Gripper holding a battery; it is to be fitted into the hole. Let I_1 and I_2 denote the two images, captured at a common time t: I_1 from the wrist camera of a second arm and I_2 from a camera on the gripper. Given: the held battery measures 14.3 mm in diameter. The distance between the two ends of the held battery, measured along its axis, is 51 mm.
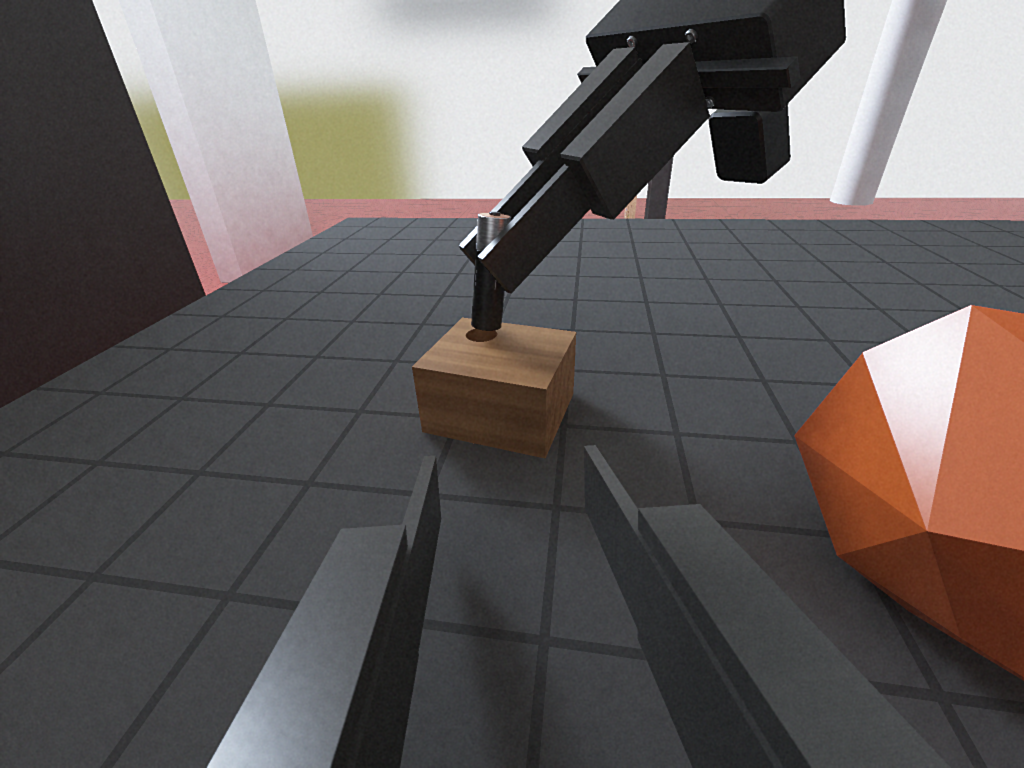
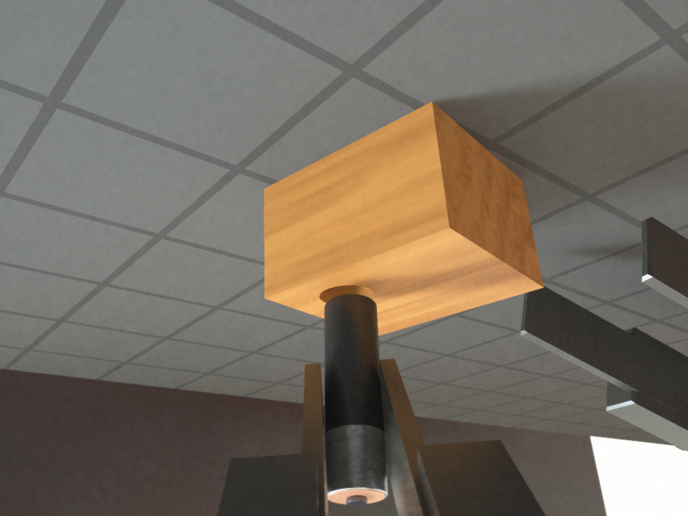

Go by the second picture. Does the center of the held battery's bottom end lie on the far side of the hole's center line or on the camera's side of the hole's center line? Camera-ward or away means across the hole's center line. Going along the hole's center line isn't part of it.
Camera's side

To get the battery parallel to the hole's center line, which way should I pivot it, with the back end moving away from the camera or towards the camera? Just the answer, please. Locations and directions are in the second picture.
Away

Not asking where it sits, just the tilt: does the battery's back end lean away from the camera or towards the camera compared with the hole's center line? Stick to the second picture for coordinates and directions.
Towards

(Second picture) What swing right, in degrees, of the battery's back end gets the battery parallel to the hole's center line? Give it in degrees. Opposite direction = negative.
1

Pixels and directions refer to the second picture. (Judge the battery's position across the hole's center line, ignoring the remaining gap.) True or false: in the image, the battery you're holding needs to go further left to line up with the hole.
True
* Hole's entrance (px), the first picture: [481, 334]
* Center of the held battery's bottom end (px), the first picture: [486, 326]
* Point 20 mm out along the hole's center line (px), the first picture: [478, 294]
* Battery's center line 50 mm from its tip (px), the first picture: [494, 215]
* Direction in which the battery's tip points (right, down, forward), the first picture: [-0.09, 0.90, 0.42]
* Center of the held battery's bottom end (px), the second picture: [350, 306]
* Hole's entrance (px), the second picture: [346, 295]
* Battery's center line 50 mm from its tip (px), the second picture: [356, 497]
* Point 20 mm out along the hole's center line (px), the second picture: [350, 365]
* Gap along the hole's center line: 4 mm
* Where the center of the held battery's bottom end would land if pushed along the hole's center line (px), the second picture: [349, 292]
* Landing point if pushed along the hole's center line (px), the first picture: [486, 334]

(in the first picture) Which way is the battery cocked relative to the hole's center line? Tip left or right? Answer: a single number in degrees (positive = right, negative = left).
-8

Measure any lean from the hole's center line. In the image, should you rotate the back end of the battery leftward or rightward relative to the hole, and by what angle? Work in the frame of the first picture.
Leftward, 8°
